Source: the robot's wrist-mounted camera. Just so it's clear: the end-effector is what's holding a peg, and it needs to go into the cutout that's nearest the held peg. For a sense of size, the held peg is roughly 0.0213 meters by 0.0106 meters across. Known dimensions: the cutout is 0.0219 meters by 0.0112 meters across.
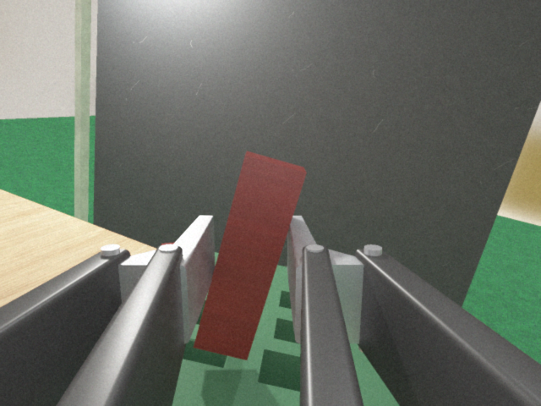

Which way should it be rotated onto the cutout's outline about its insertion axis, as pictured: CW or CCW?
CW

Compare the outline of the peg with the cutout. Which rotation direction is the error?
Counterclockwise

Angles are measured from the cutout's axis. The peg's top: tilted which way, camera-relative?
Away from the camera.

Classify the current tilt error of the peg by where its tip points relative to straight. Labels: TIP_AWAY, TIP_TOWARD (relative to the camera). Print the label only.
TIP_TOWARD

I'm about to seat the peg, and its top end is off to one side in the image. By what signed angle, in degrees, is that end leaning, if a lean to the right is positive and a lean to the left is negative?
7°

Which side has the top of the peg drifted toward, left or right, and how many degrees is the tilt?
Right, 7°

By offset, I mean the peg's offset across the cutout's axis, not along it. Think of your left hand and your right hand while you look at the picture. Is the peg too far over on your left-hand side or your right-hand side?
It's too far over on the right-hand side.

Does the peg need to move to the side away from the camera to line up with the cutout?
Yes

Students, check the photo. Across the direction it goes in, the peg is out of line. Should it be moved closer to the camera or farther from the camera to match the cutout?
Farther

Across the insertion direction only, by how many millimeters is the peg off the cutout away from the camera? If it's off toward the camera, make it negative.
-2.8 mm
